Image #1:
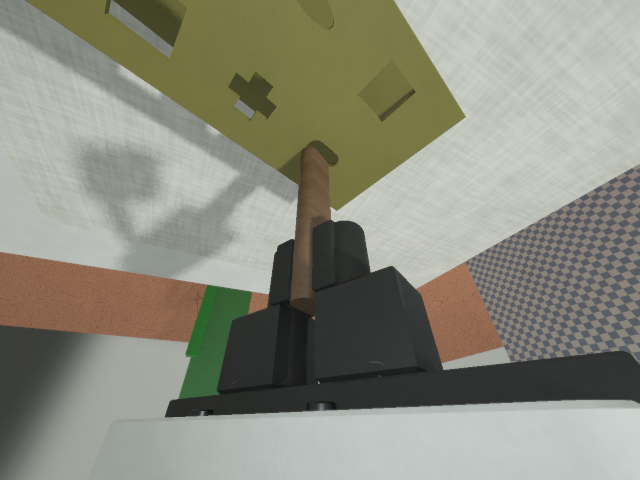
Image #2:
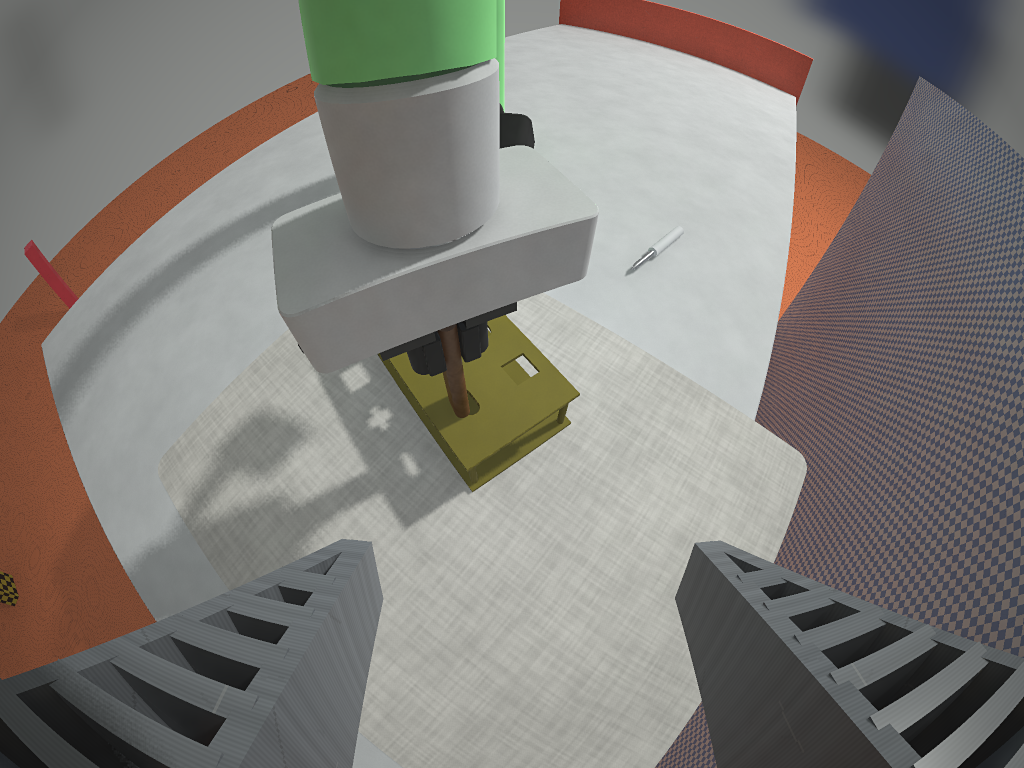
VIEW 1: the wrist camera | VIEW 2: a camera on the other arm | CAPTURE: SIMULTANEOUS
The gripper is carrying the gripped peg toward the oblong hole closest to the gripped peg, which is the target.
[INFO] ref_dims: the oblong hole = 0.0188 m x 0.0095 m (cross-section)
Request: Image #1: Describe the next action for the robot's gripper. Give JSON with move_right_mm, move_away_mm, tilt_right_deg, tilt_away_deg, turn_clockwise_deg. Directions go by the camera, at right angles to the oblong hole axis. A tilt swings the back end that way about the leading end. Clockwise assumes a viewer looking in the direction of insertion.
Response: {"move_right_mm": 4.0, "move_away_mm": -3.0, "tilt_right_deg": 0, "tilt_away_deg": 0, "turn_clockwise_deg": -11}
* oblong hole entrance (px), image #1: (322, 155)
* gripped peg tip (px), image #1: (314, 160)
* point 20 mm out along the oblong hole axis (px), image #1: (323, 179)
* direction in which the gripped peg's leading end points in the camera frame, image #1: [0.00, -0.77, 0.63]
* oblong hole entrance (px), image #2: (466, 401)
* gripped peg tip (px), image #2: (459, 405)
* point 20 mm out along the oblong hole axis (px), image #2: (464, 384)
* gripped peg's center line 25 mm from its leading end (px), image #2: (454, 383)
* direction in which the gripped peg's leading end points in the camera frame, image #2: [-0.01, 0.52, 0.86]
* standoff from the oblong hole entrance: 0.2 mm
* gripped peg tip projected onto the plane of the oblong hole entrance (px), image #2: (459, 405)
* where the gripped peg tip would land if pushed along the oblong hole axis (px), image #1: (314, 160)
